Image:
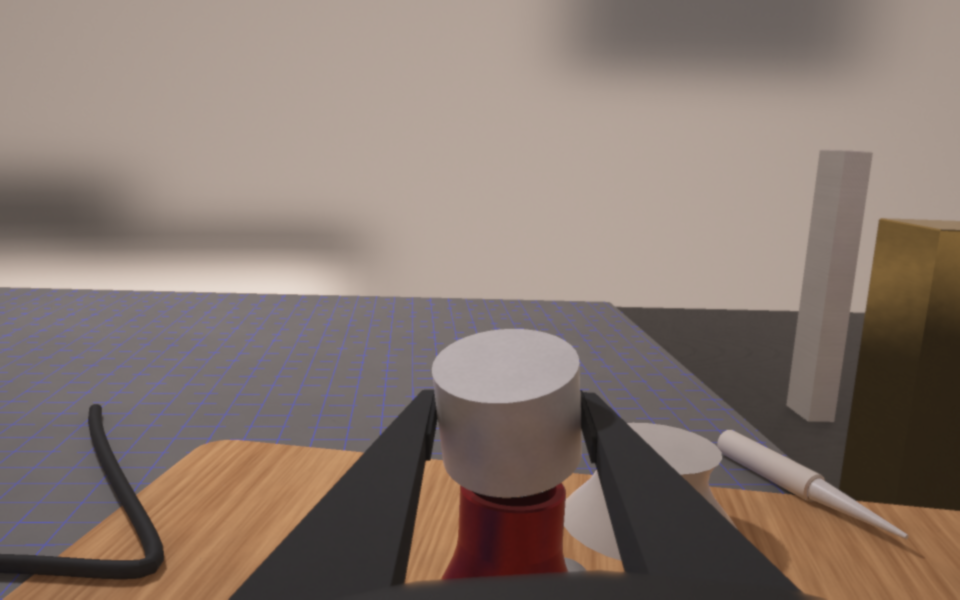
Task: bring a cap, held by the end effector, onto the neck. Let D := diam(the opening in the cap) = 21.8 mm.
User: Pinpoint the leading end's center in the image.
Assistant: (512, 452)

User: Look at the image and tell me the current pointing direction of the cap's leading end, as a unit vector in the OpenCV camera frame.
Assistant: [0.08, 0.91, 0.42]

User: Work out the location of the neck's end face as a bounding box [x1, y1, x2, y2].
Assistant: [462, 464, 564, 510]

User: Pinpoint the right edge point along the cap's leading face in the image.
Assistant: (581, 451)

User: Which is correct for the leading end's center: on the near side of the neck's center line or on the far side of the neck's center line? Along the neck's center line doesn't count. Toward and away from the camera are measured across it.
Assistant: near side

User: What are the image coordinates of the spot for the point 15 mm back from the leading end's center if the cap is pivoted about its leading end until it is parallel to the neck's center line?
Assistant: (516, 377)

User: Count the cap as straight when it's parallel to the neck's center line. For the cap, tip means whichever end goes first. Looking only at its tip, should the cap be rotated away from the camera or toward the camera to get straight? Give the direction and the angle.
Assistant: Toward the camera, 13°

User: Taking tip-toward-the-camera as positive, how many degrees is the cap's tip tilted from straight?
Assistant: -13 degrees

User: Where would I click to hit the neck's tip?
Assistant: (513, 486)

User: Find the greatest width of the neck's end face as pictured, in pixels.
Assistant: 102 px

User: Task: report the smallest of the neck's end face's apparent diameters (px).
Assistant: 45 px

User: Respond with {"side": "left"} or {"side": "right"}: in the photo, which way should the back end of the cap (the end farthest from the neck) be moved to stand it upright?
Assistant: {"side": "right"}

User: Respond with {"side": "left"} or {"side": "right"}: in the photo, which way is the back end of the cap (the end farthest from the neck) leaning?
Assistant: {"side": "left"}

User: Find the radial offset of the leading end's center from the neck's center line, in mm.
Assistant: 3 mm

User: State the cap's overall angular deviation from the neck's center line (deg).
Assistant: 15°
